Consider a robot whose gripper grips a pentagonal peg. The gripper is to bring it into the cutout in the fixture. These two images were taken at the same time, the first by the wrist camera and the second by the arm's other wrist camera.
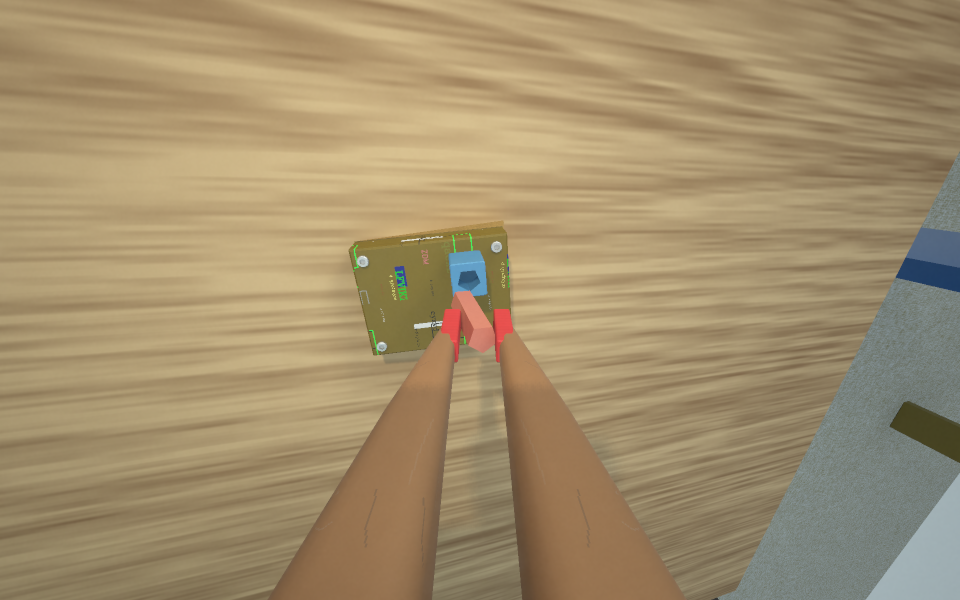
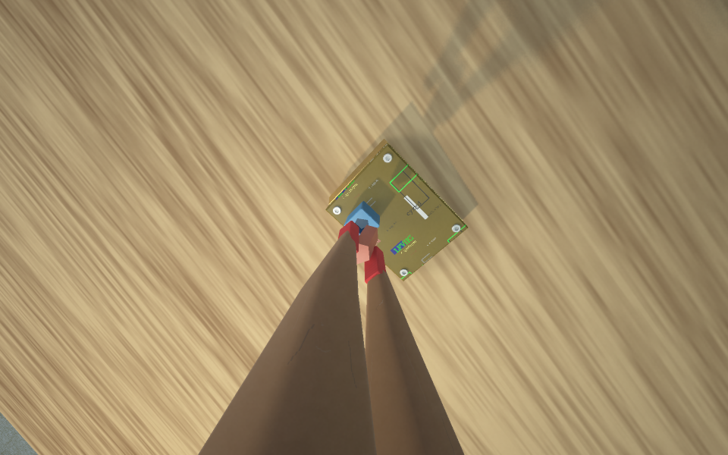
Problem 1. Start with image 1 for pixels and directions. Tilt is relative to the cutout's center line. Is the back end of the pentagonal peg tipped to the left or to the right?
right
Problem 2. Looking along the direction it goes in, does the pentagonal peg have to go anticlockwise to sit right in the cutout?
Yes
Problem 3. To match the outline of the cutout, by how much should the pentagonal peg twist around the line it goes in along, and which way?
Anticlockwise, 5°.
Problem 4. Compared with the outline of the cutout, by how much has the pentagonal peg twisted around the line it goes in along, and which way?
Clockwise, 5°.
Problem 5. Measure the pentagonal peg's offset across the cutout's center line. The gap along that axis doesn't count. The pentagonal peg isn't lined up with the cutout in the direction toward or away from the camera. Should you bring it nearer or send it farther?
Nearer
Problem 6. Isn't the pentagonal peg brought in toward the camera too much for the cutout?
No
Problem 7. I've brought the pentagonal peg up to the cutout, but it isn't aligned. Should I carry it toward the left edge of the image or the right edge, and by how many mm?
The right edge, 4.1 mm
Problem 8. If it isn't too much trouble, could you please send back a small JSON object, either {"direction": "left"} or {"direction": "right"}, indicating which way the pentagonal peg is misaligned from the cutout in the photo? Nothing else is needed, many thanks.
{"direction": "left"}
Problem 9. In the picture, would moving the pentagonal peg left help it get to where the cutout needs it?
No
